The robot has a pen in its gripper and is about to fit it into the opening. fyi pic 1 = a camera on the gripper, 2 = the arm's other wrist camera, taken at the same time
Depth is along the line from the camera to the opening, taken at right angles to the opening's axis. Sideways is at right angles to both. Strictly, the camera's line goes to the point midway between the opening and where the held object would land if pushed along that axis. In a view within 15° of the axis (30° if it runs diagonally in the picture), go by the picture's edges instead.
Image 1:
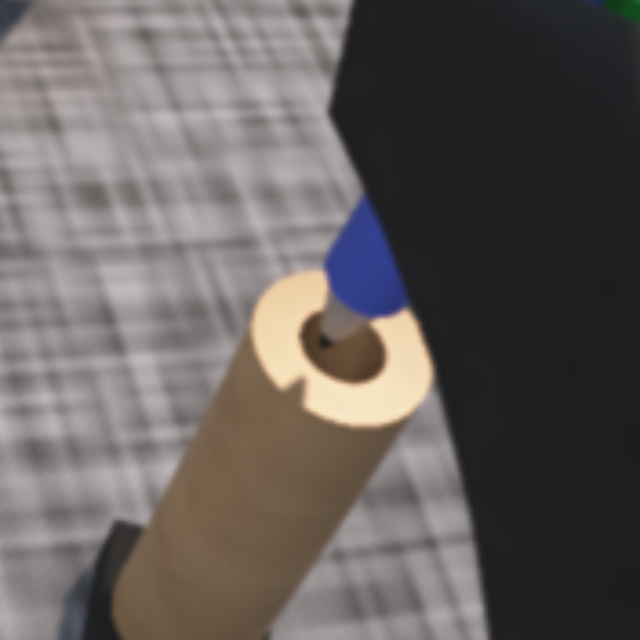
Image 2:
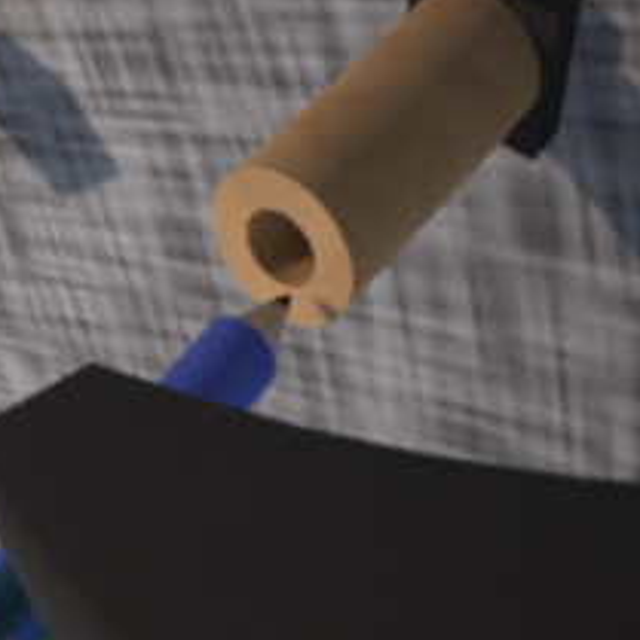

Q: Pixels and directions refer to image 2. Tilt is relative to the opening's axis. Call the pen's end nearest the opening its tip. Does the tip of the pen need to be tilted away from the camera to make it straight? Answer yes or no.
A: no
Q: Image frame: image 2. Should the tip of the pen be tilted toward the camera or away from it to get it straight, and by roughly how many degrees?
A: Toward the camera, 4.7°
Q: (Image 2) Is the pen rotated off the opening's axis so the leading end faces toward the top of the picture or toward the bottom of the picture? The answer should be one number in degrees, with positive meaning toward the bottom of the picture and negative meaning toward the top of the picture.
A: -3.8
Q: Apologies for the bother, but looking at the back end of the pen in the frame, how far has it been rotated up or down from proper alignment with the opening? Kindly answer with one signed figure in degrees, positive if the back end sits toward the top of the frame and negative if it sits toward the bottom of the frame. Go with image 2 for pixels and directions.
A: -3.8°
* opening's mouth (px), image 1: [343, 345]
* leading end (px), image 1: [323, 345]
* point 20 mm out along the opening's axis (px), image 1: [427, 186]
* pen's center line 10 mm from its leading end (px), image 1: [368, 278]
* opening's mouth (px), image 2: [280, 248]
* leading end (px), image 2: [288, 297]
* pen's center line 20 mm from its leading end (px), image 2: [187, 414]
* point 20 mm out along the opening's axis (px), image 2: [163, 356]
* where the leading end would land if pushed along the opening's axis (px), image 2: [301, 284]
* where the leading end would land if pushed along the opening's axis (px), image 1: [313, 363]
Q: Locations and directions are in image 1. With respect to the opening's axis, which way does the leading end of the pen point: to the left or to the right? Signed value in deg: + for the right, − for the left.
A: -4.0
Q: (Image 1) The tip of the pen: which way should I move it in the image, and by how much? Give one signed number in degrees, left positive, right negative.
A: -4.0°
